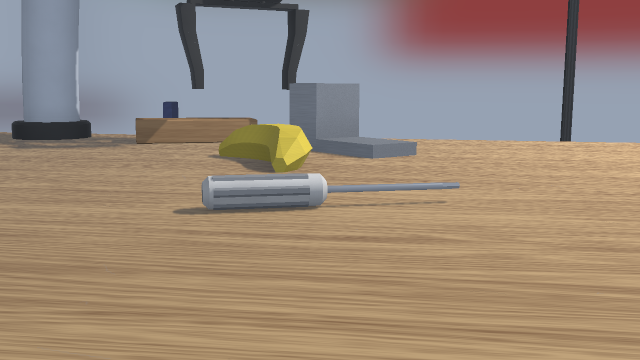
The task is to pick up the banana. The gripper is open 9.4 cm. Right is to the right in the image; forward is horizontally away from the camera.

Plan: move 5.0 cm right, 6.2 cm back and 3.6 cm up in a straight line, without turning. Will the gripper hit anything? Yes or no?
No
